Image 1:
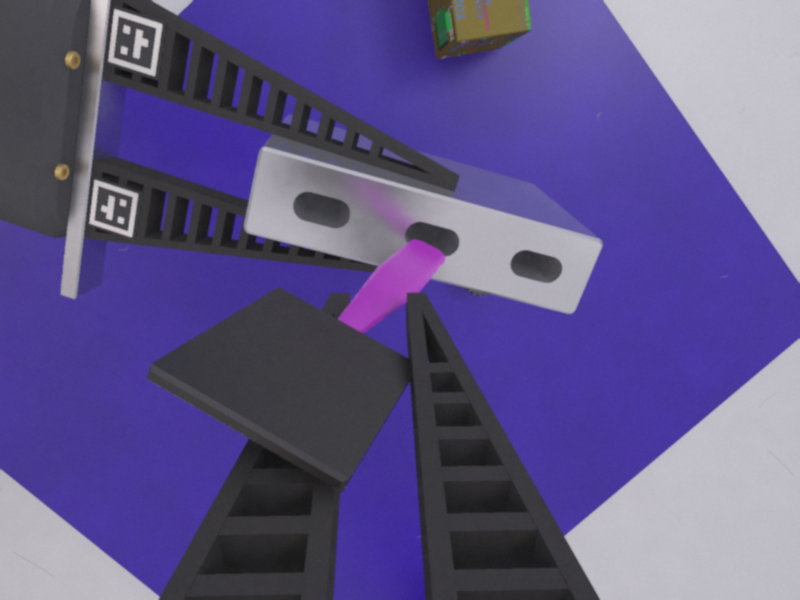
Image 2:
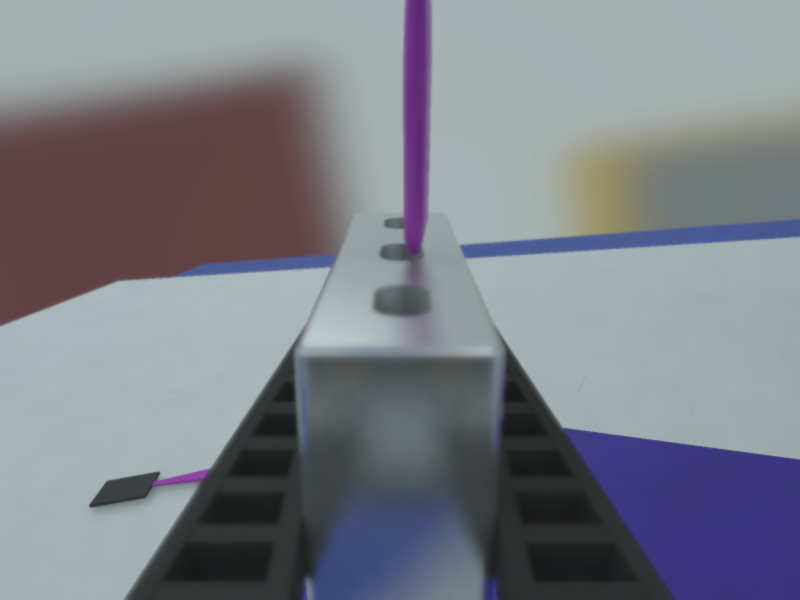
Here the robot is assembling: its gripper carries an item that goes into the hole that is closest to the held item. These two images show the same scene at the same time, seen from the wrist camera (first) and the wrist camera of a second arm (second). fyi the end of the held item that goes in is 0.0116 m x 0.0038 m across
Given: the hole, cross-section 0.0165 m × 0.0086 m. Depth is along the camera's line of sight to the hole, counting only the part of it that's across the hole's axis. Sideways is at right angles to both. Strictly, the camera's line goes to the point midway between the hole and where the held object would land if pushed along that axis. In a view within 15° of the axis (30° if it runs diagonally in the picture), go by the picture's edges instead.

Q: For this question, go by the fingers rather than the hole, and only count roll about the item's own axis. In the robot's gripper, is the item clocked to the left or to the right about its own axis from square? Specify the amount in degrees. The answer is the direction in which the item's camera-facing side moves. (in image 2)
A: 25° left

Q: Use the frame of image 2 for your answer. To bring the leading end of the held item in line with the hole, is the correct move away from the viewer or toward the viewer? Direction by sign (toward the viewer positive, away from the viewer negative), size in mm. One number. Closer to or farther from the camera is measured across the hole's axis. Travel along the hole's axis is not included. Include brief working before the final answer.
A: Image 2: leading end at (415, 245), hole at (401, 251)
Image 1: leading end at (429, 249), hole at (432, 239)
Let g be the gap along the axis, d the offset away from image 2's camera, and s the offset to the right in image 2
s ≈ 2.8 mm
In image 2 it looks 1.3 mm out along the axis: 0.98 g + 0.21 d = 1.3
In image 1 it looks -1.8 mm across the axis (right is positive): 0.78 d - 0.63 s = -1.8
Solving: g = 1.3 mm, d = 0.0 mm
So: 0.0

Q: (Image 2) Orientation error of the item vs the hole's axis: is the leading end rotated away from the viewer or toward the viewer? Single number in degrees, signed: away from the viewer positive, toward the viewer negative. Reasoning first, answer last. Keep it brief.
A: If it were straight, the item would be seen about 78° from end-on
It's seen about 59° from end-on
Its back end leans 78 - 59 = 19° toward the viewer, so its leading end points away from the viewer
So: 19

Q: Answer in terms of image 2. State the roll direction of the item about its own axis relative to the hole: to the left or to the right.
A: left
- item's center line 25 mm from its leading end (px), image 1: (409, 269)
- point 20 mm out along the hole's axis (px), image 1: (441, 261)
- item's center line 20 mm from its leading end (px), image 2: (417, 149)
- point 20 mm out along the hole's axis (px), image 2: (401, 147)
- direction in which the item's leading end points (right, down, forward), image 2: [0.01, 0.81, 0.59]
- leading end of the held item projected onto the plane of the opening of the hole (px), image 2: (415, 251)
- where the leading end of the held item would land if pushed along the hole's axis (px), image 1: (429, 248)
